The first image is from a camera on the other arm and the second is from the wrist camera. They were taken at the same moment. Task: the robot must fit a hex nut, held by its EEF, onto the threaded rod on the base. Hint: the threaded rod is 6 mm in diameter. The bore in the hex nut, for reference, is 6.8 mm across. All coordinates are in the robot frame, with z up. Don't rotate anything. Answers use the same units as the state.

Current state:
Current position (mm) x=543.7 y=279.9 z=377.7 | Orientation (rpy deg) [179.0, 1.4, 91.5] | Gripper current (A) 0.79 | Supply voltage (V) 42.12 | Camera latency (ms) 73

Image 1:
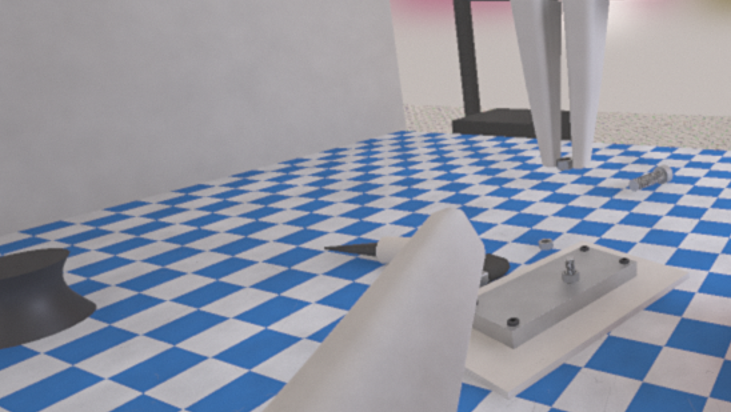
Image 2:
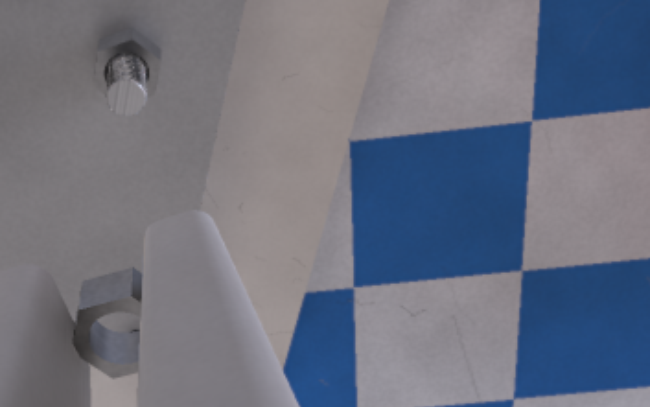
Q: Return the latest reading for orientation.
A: [179.0, 1.4, 91.5]
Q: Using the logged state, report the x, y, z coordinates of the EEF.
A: x=543.7 y=279.9 z=377.7
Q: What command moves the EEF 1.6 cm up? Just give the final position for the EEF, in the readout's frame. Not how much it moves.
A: x=543.7 y=279.9 z=393.7
